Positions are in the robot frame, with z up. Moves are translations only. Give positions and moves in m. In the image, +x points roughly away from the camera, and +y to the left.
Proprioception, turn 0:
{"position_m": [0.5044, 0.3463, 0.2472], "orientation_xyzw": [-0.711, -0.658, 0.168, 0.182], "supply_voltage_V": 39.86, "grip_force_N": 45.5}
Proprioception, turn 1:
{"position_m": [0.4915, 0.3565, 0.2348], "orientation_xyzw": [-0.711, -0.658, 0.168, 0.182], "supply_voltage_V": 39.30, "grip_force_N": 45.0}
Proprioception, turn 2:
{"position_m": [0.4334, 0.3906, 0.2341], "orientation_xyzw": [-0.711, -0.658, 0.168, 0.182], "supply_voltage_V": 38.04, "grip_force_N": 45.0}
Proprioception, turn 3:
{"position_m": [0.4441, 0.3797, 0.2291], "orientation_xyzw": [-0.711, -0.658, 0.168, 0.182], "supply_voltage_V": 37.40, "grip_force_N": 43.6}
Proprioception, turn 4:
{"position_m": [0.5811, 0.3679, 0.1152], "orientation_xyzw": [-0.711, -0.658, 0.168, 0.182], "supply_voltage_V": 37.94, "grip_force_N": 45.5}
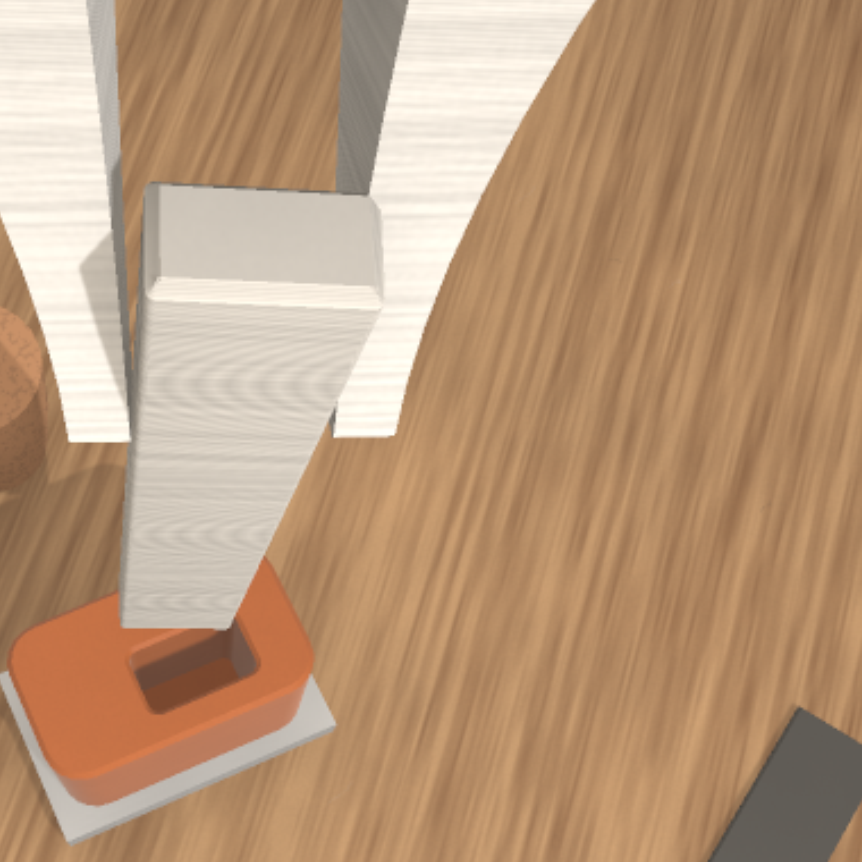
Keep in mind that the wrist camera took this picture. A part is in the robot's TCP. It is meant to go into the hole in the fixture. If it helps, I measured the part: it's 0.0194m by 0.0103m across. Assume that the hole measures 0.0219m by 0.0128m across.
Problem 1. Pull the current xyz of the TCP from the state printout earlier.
[0.5811, 0.3679, 0.1152]

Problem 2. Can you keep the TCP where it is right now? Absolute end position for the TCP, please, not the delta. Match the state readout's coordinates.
[0.5811, 0.3679, 0.1152]

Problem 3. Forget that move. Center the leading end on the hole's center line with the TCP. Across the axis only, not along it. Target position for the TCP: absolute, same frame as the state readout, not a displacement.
[0.5741, 0.3654, 0.1152]

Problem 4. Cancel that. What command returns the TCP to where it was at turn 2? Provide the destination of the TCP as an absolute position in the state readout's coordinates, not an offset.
[0.4334, 0.3906, 0.2341]
